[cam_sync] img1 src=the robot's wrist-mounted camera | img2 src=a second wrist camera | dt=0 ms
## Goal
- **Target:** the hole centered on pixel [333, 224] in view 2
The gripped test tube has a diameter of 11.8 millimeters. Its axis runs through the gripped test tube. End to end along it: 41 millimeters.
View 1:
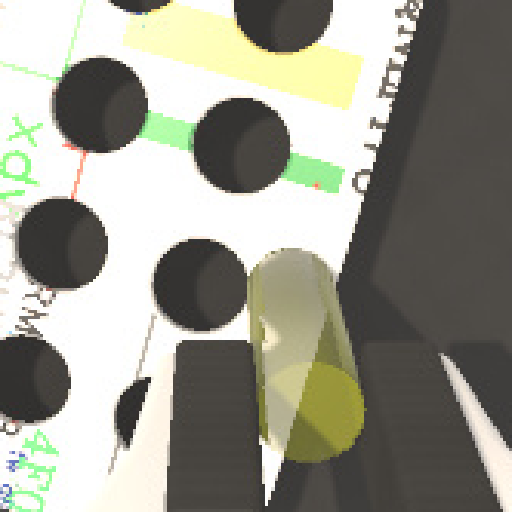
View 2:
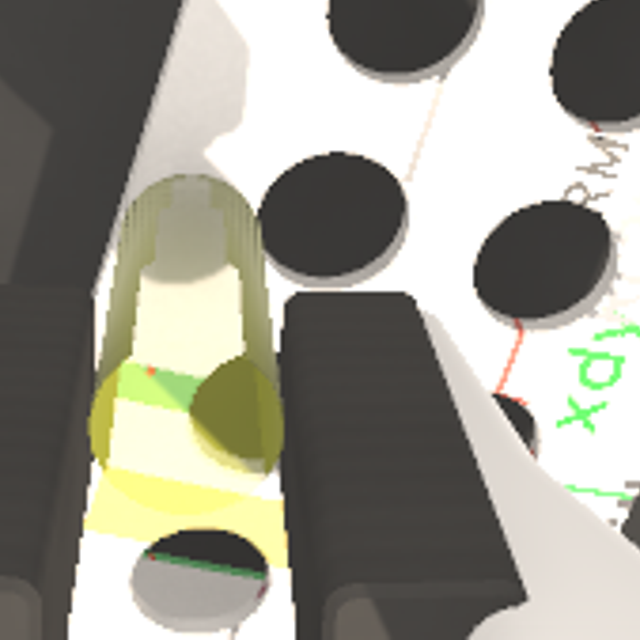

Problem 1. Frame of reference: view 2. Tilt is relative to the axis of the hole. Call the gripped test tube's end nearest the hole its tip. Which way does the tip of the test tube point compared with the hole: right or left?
Right

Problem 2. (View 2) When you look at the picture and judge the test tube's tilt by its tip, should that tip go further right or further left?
The tip should go further left.

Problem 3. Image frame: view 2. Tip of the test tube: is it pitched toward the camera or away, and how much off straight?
Away, 10°

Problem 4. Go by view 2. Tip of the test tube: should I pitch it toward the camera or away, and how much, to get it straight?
Toward, 10°

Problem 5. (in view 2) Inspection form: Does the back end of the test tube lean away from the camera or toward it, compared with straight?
The back end leans 10° toward the camera.

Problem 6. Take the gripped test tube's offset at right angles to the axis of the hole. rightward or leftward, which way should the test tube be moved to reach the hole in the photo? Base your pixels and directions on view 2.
rightward

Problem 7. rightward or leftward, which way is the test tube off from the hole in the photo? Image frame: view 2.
leftward
